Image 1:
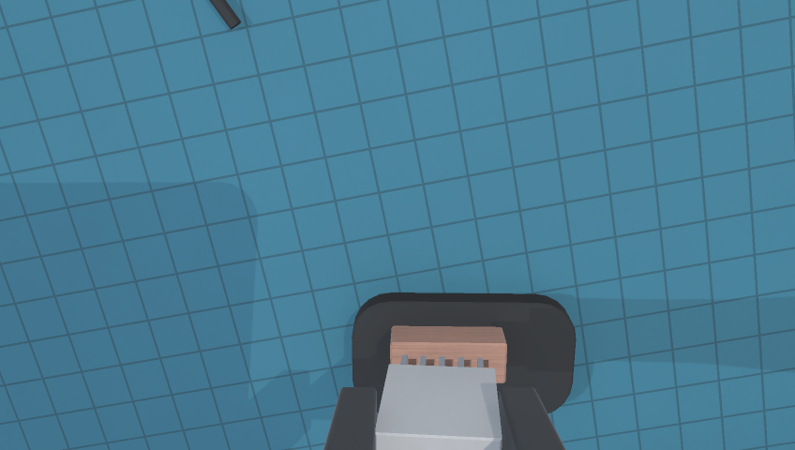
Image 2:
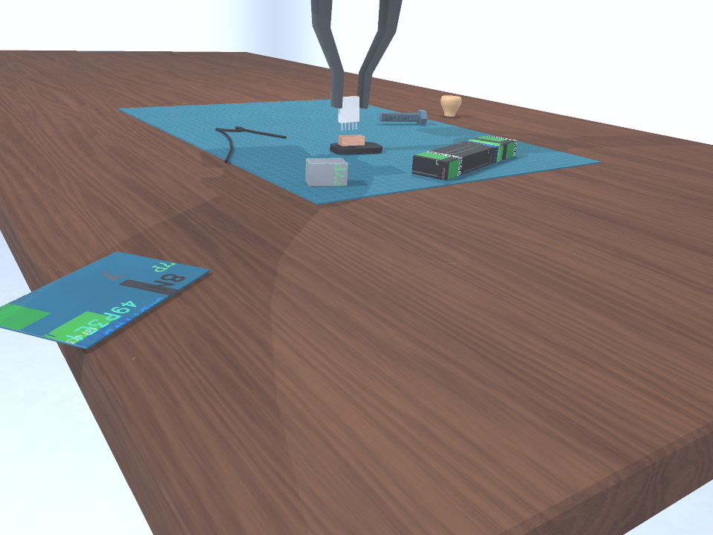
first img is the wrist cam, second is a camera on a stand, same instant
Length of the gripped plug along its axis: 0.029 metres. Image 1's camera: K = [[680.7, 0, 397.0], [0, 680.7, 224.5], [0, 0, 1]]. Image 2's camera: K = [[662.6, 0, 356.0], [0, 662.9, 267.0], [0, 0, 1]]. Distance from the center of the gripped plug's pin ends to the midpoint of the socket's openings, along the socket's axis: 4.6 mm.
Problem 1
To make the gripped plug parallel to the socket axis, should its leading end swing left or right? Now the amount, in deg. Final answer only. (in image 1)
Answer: left, 3°
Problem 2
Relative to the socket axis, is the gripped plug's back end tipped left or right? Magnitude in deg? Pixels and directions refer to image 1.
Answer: left, 3°
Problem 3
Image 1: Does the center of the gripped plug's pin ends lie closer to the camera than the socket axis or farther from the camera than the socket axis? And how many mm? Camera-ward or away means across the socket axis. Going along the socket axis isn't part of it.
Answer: closer, 3.5 mm
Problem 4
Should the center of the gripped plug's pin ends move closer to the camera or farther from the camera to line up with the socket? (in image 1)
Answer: farther
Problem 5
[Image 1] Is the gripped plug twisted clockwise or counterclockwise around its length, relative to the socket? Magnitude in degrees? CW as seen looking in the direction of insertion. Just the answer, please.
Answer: 0°
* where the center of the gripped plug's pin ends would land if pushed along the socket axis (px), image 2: (348, 135)
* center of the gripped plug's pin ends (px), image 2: (349, 129)
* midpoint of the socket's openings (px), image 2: (351, 135)
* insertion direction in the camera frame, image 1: [0.03, -0.27, 0.96]
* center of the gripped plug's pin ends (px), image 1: (442, 358)
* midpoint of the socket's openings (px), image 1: (448, 363)
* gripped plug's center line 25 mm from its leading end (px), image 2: (348, 101)
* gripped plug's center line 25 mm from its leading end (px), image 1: (438, 434)
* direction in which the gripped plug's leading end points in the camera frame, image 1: [0.09, -0.27, 0.96]
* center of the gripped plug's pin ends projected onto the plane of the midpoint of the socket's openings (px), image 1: (441, 347)
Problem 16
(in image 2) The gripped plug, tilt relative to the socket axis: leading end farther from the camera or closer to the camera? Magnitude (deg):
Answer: farther, 1°
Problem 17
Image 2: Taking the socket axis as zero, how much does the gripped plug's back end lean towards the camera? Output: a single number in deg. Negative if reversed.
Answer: 1
